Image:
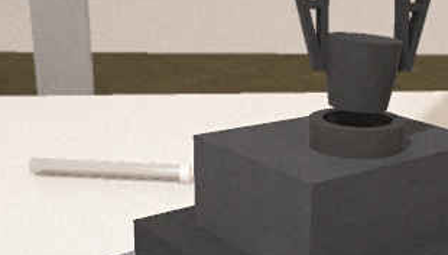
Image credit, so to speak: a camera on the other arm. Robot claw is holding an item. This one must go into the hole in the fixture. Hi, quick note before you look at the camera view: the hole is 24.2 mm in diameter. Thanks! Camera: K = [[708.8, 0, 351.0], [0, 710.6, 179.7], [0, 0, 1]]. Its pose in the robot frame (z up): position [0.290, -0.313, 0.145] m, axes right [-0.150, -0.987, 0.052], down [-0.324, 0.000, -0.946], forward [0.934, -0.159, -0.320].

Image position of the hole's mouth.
(357, 118)

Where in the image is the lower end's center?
(357, 105)

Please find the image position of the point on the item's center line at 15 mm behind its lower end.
(362, 61)

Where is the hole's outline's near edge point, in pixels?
(357, 127)

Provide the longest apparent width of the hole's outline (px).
71

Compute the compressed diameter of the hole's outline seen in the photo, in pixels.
17

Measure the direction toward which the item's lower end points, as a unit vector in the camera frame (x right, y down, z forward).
[-0.10, 0.95, 0.31]

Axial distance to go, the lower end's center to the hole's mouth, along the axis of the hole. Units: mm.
4.4 mm

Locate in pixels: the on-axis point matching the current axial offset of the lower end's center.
(358, 105)

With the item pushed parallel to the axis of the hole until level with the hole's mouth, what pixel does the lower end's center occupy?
(357, 118)

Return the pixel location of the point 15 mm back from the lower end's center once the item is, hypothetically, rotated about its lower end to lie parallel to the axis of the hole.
(360, 61)

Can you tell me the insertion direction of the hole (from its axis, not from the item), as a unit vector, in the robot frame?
[0.00, 0.00, -1.00]

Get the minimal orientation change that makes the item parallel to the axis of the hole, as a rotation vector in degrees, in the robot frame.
[-3, 0, 0]

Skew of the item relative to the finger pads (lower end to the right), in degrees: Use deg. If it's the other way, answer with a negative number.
-2.8

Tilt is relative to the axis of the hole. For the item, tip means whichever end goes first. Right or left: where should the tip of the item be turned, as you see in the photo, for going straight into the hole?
right

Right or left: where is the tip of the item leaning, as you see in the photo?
left

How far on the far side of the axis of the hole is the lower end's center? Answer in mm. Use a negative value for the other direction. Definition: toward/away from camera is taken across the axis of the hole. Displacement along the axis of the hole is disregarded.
-0.1

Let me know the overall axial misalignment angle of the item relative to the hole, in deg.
2.8
